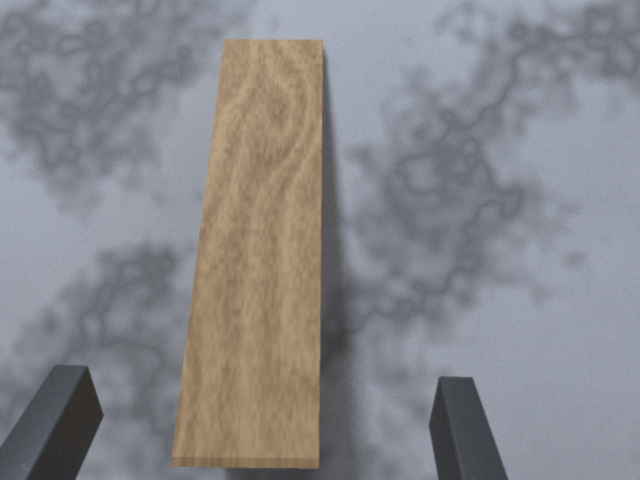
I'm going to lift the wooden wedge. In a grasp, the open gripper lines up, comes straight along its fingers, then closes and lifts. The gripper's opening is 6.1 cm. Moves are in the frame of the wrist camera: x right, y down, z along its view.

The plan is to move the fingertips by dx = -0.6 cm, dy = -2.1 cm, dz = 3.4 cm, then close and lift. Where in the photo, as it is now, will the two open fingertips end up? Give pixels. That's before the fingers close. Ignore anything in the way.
[132, 266] and [379, 273]

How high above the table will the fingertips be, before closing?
2.7 cm

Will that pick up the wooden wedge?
Yes
